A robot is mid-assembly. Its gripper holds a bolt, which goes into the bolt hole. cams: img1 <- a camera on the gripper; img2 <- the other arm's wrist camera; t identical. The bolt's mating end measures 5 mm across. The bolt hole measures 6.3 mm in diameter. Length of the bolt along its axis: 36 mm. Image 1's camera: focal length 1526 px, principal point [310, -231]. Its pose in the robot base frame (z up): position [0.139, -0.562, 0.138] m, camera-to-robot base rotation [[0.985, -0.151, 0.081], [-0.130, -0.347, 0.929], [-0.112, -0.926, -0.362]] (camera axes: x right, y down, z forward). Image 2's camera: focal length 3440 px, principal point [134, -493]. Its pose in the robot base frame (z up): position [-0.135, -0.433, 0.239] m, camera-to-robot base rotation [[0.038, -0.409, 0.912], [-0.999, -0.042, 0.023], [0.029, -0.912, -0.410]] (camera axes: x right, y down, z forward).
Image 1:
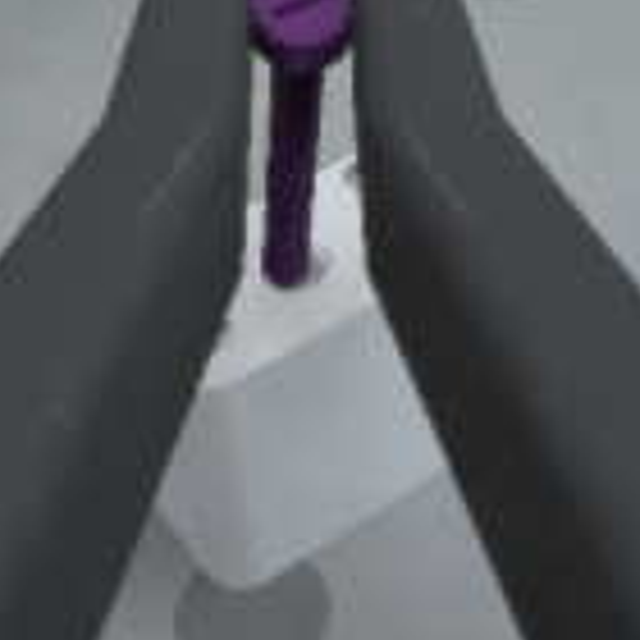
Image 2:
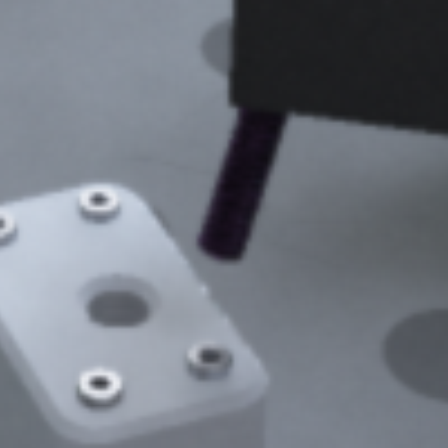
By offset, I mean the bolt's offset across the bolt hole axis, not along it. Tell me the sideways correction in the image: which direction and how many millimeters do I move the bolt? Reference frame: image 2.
Left, 9.8 mm
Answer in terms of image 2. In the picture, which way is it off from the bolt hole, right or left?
right
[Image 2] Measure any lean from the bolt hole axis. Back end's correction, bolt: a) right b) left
b
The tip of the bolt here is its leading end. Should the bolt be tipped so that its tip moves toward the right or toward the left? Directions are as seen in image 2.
Its tip should move toward the right.
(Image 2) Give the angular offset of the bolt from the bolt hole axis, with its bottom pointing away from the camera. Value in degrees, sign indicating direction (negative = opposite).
-8
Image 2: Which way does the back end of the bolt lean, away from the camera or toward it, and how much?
Away from the camera, 8 degrees.
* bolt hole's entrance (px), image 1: [293, 264]
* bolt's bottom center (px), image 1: [284, 269]
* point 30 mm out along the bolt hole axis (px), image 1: [259, 25]
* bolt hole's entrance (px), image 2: [118, 300]
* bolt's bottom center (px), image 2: [219, 250]
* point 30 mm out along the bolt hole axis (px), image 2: [126, 43]
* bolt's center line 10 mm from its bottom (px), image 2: [248, 161]
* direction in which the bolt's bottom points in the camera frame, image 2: [-0.27, 0.92, 0.28]
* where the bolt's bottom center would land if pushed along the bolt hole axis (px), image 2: [216, 313]
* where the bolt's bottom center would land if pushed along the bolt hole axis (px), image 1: [293, 328]
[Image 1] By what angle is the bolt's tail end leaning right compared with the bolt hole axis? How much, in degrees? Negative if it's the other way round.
8
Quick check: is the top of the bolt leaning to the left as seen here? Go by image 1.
No.
